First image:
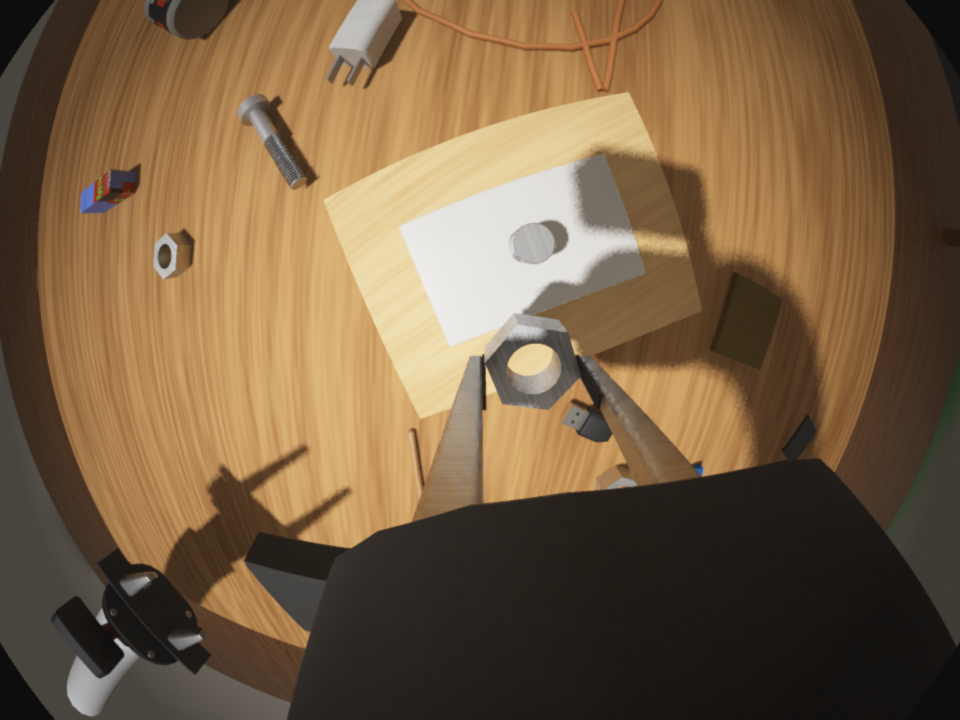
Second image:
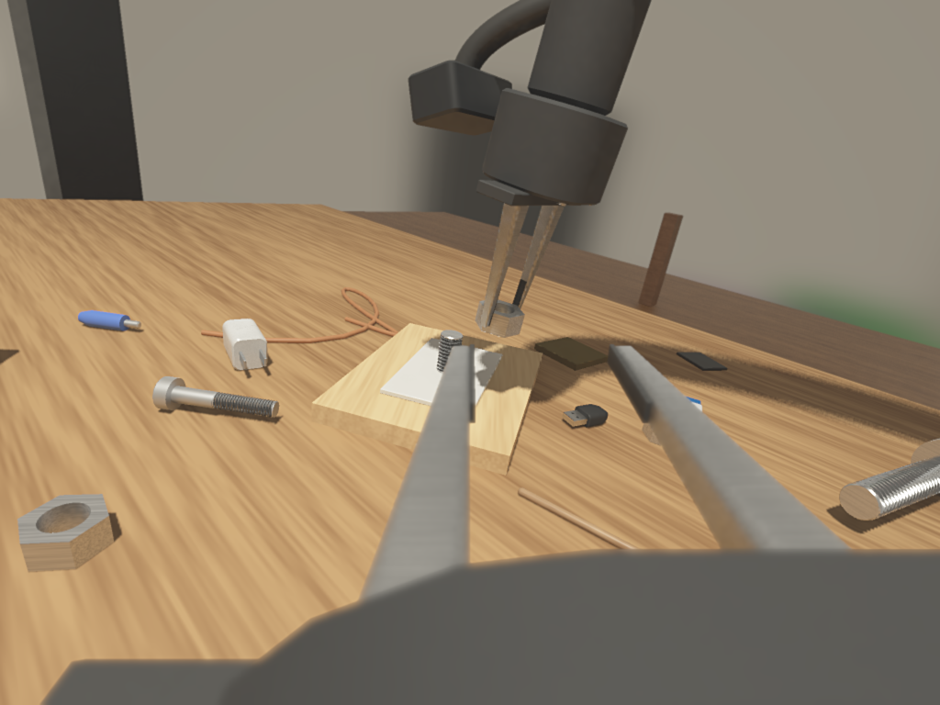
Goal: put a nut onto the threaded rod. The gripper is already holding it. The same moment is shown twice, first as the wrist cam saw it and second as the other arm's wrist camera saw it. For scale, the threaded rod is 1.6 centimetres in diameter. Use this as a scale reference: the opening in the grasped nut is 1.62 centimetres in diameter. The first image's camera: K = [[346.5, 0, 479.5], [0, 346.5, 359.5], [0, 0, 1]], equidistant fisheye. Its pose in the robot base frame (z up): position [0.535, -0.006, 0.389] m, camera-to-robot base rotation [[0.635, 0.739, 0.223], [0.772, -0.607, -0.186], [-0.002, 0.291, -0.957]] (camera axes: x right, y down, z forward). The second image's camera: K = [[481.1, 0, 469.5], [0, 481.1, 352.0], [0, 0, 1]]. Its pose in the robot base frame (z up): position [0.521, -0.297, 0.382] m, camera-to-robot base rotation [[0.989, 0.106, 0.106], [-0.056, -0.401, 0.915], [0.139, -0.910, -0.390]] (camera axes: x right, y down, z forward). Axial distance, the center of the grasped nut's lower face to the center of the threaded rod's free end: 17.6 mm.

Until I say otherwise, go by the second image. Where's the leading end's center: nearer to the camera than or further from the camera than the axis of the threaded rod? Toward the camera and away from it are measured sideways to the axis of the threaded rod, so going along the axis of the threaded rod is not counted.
Nearer

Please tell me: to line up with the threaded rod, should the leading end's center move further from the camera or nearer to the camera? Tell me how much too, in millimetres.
23.0 mm further

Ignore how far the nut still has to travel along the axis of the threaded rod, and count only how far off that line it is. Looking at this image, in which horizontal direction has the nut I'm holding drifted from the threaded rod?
To the right.

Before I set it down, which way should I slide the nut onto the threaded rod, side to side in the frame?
Left
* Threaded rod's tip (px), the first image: [534, 243]
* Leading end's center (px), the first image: [528, 353]
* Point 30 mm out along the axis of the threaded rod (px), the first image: [551, 239]
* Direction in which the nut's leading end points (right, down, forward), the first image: [0.00, -0.38, 0.93]
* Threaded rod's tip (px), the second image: [451, 333]
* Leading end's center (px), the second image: [496, 327]
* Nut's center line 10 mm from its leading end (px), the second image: [500, 313]
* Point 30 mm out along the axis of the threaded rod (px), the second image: [457, 292]
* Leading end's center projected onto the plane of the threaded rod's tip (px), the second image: [492, 353]
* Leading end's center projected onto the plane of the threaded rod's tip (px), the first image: [522, 340]

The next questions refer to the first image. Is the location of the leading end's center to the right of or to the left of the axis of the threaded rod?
Left

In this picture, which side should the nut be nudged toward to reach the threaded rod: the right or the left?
It should be nudged toward the right.
